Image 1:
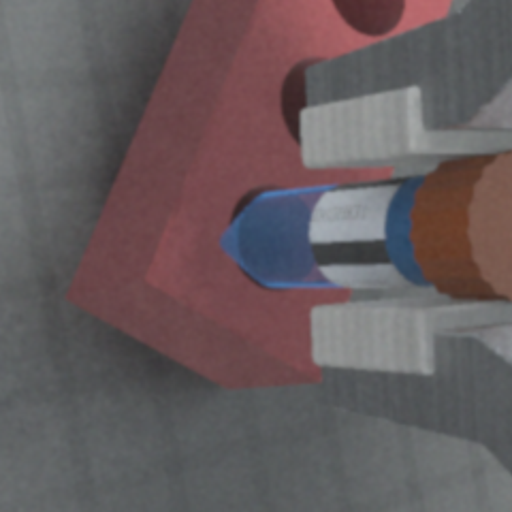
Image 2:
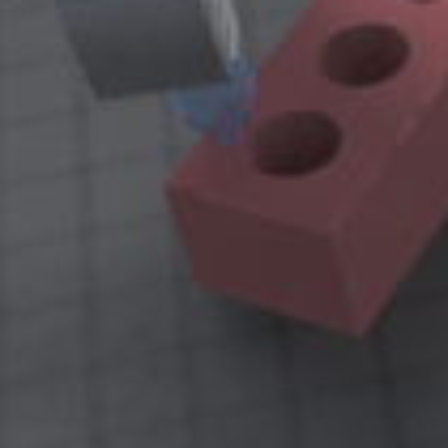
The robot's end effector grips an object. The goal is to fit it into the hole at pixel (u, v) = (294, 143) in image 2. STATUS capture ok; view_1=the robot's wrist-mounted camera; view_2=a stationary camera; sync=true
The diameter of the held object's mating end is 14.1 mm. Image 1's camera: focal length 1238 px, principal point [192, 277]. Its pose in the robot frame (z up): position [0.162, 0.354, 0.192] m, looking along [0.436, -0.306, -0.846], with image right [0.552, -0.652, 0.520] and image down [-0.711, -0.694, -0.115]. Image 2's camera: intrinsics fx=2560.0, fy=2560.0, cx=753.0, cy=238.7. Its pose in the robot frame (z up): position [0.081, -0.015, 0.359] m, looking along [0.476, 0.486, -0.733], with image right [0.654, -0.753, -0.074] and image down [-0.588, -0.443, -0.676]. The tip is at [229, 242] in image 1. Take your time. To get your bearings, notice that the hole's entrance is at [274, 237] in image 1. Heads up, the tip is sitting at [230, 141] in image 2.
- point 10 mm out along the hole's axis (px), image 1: [311, 228]
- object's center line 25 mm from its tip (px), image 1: [329, 236]
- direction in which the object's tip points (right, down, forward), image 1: [-0.53, 0.01, 0.85]
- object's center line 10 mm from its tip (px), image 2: [218, 107]
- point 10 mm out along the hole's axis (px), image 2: [283, 105]
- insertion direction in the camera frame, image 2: [0.07, 0.68, 0.73]
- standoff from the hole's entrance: 3 mm
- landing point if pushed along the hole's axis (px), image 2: [234, 154]
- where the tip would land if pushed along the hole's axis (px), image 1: [217, 244]
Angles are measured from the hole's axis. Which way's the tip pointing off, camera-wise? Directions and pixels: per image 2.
Away from the camera.
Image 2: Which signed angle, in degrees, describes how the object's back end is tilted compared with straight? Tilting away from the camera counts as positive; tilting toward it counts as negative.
-6°
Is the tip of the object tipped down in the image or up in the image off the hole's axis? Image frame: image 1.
up
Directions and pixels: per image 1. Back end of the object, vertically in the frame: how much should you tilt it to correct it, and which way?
6°, up
